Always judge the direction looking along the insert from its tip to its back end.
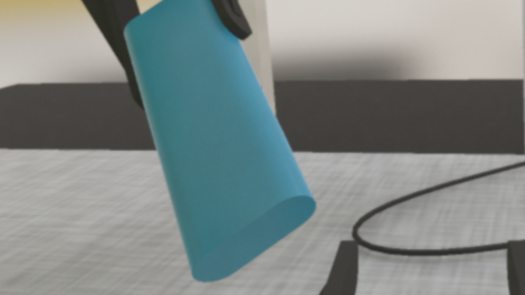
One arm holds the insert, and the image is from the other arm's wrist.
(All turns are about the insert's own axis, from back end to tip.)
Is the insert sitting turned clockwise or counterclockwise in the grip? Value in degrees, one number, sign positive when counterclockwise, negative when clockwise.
-8.5
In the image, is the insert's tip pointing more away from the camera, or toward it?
Toward
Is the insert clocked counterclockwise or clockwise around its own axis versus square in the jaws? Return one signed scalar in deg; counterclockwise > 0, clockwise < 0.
-8.5
